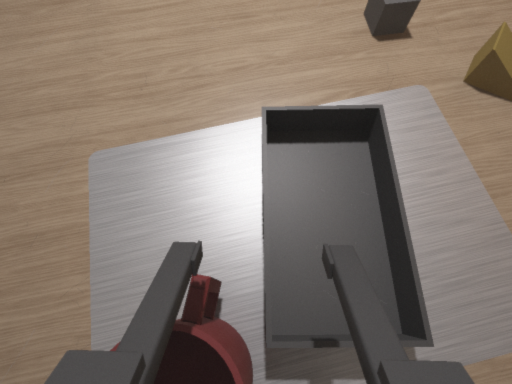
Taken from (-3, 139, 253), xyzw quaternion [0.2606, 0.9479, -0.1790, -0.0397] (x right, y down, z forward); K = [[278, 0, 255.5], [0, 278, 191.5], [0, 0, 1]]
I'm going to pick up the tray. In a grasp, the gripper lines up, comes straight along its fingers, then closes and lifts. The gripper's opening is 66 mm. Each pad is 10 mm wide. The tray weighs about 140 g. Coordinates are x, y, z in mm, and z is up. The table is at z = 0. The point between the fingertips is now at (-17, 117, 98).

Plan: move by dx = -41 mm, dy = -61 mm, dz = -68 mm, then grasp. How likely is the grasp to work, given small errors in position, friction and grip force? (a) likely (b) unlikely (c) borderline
a
